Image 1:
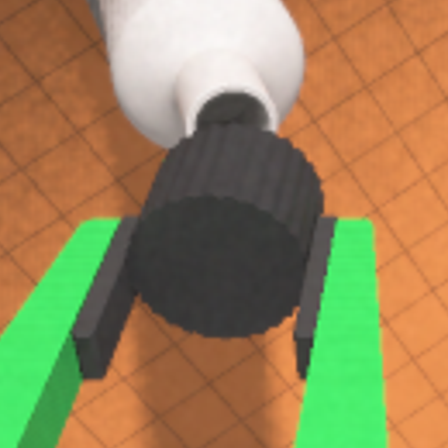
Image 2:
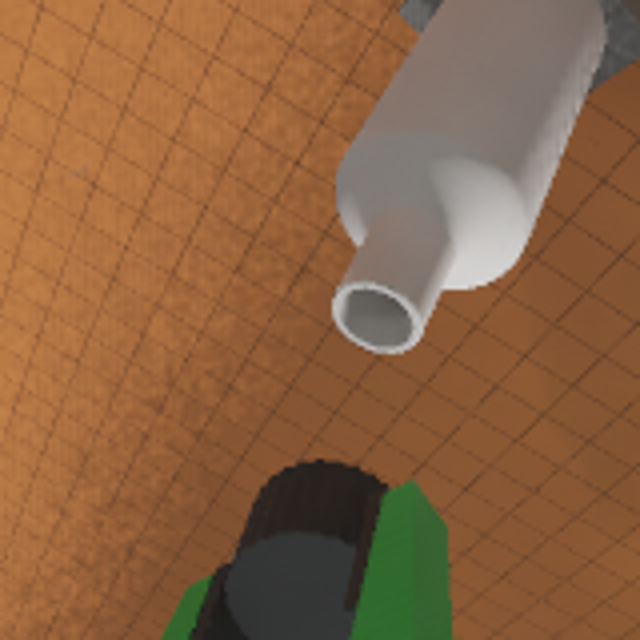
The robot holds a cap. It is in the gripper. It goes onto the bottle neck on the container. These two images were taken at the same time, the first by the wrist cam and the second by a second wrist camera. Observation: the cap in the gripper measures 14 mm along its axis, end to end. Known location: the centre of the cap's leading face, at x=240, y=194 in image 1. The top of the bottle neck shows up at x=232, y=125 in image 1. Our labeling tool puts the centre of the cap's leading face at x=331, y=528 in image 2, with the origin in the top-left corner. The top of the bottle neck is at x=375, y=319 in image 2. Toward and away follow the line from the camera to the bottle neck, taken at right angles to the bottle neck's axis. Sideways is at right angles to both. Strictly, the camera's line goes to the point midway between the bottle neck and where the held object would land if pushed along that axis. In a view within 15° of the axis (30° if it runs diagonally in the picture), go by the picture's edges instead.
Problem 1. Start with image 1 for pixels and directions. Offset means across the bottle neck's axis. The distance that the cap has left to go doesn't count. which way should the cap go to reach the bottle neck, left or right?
right
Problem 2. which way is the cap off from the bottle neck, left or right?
left
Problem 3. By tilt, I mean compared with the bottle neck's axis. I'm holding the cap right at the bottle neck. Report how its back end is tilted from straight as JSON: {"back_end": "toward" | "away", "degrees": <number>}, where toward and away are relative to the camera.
{"back_end": "away", "degrees": 4}
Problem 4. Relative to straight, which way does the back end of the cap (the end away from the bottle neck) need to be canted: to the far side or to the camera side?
Camera side
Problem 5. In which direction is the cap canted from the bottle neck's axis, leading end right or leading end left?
right
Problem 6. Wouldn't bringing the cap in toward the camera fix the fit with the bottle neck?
No
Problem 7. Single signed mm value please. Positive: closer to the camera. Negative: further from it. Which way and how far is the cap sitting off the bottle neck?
5.7
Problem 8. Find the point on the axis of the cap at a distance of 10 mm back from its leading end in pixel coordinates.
x=225, y=245
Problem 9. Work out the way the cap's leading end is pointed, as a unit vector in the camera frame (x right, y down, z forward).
[0.00, -0.51, 0.86]
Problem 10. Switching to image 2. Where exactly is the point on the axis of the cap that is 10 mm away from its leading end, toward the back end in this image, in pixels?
x=317, y=579
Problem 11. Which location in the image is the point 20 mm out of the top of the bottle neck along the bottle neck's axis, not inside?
x=325, y=423
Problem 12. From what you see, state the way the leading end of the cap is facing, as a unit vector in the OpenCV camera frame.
[0.00, -0.51, 0.86]
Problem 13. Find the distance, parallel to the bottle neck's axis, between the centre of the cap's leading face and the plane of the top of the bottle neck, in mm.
33.7 mm
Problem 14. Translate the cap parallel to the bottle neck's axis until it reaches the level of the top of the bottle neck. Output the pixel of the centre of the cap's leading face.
x=414, y=340
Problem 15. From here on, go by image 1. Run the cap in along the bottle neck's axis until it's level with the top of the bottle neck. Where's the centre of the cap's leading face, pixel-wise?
x=206, y=96
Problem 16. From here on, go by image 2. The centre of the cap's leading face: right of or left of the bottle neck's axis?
right
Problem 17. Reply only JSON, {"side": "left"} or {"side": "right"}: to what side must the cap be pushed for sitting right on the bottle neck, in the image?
{"side": "left"}
